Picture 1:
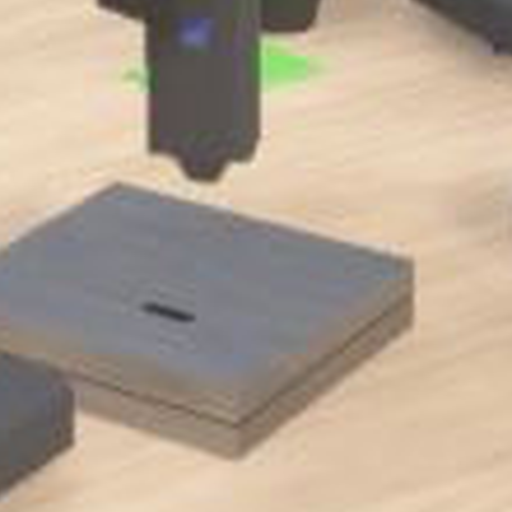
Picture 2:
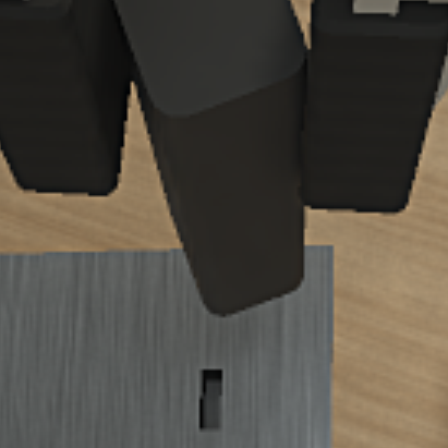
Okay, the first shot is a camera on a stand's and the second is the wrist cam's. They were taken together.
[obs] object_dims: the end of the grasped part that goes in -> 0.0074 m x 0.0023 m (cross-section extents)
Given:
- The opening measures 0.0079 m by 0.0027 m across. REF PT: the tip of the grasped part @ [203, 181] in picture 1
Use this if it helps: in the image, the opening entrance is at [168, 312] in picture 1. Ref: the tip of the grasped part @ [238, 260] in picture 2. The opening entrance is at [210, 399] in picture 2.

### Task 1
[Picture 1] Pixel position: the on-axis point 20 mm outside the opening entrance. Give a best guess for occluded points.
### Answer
[168, 180]

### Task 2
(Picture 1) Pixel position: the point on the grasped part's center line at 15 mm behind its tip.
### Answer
[203, 79]

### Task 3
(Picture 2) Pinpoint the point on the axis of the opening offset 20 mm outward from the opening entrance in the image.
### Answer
[190, 354]

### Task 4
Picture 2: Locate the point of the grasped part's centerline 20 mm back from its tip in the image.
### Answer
[226, 171]

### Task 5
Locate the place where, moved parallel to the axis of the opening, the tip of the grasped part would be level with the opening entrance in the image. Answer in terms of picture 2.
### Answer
[254, 331]

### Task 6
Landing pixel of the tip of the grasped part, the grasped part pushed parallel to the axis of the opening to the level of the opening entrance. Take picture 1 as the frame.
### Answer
[202, 343]

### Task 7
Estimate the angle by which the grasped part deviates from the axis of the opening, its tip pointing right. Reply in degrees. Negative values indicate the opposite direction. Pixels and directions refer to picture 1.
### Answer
1

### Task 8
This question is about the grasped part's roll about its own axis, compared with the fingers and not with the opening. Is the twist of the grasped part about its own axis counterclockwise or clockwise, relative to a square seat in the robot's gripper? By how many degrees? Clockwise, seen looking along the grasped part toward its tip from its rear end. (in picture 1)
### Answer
25° counterclockwise

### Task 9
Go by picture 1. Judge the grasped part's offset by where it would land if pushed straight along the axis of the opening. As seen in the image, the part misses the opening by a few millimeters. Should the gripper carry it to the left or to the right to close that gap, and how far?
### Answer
To the left, 4.9 mm

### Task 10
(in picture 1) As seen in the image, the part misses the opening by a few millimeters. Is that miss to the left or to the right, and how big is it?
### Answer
To the right, 4.9 mm

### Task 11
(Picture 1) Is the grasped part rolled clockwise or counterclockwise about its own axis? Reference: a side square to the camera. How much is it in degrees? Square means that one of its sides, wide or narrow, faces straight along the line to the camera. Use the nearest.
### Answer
Can't tell exactly from this view: probably between 17° clockwise and 24° counterclockwise. I'd look again from closer, or from another side.

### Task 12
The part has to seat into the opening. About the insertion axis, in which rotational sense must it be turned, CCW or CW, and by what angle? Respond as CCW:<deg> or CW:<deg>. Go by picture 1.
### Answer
CW:21

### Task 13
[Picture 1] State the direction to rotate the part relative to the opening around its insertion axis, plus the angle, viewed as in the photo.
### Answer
clockwise, 21°

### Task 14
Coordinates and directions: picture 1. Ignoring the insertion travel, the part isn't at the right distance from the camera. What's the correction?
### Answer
Move it farther from the camera.

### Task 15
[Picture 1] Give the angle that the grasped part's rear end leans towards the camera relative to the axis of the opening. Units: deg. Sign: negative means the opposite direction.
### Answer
2

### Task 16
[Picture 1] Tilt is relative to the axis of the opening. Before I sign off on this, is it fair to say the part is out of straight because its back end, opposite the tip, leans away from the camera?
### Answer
No
